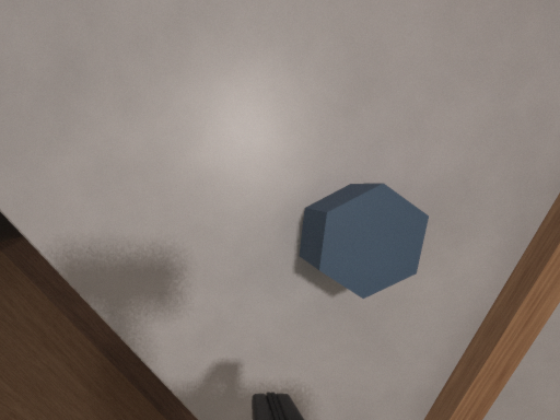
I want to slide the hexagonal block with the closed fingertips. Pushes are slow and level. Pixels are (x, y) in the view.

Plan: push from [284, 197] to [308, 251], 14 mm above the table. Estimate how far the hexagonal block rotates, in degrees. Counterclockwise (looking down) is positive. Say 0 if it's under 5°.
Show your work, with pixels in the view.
In the view, it goes mostly down.
The center of mass is at [356, 238]. Projected to the push's height, it's at [352, 236].
The push's line passes left of the center of mass.
Pushing down, left of the center of mass, turns it counterclockwise.
Answer: 16
